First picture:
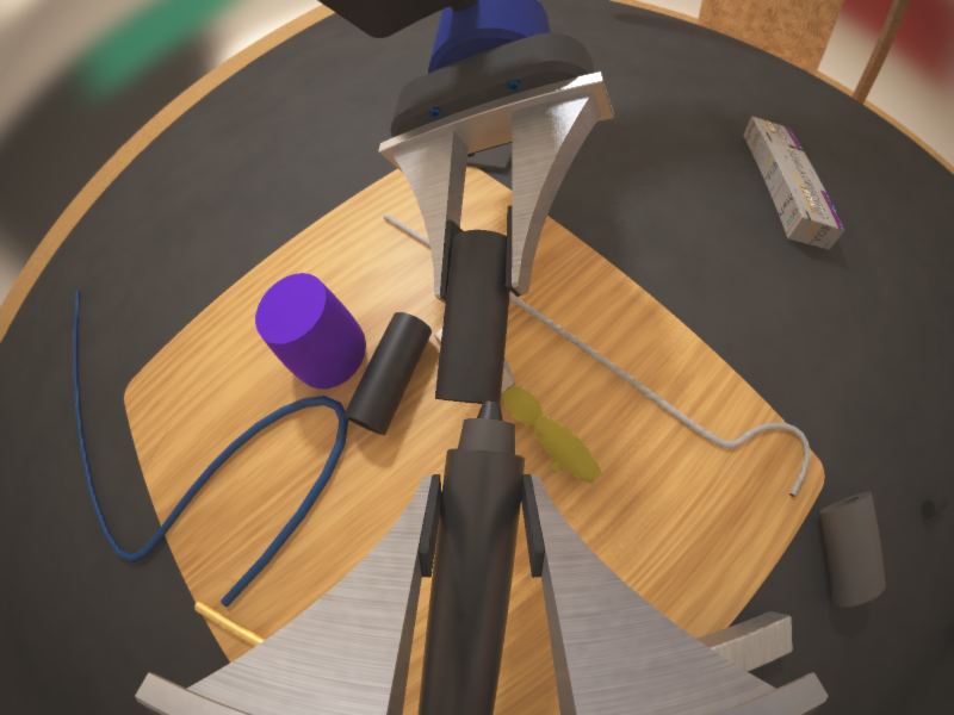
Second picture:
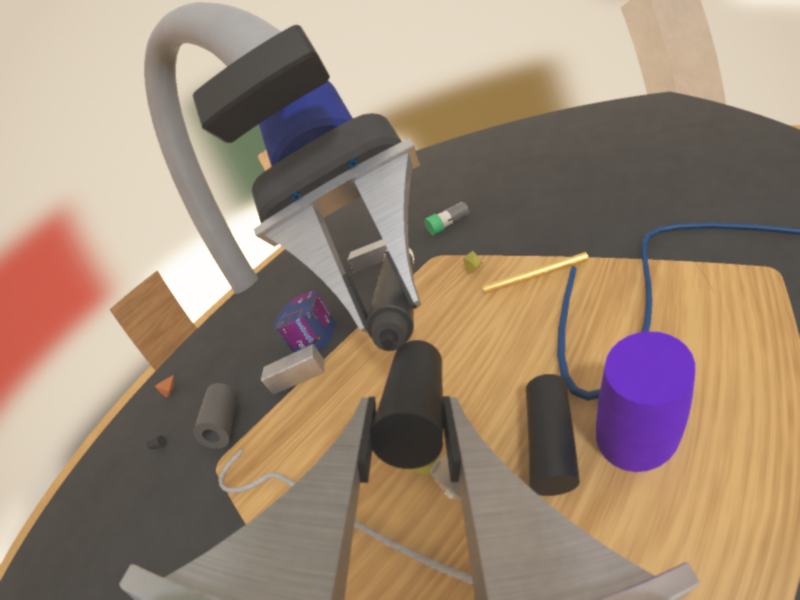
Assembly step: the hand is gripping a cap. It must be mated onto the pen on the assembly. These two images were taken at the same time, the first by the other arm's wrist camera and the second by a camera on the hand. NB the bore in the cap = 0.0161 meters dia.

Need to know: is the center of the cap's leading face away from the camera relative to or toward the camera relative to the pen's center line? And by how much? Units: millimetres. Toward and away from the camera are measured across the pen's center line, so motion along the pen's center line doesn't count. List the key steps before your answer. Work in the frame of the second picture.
The second picture: leading end at (417, 362), pen at (387, 344)
The first picture: leading end at (467, 402), pen at (491, 403)
Let g be the gap along the axis, d the offset away from the second picture's camera, and s the offset to the right in the second picture
s ≈ 12.5 mm
In the second picture it looks 5.9 mm out along the axis: 0.52 g + 0.85 d - 0.07 s = 5.9
In the first picture it looks -0.6 mm out along the axis: 0.98 g - 0.17 d - 0.1 s = -0.6
Solving: g = 1.8 mm, d = 6.8 mm
So: away, 6.8 mm

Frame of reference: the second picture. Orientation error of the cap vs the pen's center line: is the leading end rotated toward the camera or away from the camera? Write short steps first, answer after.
If it were straight, the cap would be seen about 34° from end-on
It's seen about 25° from end-on
Its back end leans 34 - 25 = 9° toward the camera, so its leading end points away from the camera
So: away

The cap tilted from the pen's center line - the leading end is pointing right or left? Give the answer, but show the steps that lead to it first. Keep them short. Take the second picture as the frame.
Leading end at (417, 362)
50 mm back along its center line: (406, 437)
If it were straight, that would be at (419, 458)
The difference has a component of 14.1 px left
At about 3.55 px/mm, that's 14.1 / 3.55 = 4.0 mm
Its back end leans asin(4.0 / 50) = 5° that way, so its leading end points right
So: right

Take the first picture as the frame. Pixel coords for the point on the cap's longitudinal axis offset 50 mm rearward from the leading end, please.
(482, 248)

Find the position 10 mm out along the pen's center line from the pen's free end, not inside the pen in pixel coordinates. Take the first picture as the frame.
(495, 368)

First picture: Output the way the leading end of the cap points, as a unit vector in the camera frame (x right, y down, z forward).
[-0.10, 0.98, -0.15]

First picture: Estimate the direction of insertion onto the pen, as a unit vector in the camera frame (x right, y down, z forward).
[-0.11, 0.94, -0.32]

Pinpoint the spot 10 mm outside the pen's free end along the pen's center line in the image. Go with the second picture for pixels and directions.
(385, 357)

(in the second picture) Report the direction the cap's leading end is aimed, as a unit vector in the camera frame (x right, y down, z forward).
[0.10, -0.23, 0.97]

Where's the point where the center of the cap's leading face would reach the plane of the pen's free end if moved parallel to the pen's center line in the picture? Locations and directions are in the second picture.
(417, 360)

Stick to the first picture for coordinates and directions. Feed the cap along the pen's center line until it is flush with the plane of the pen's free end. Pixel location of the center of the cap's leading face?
(466, 408)
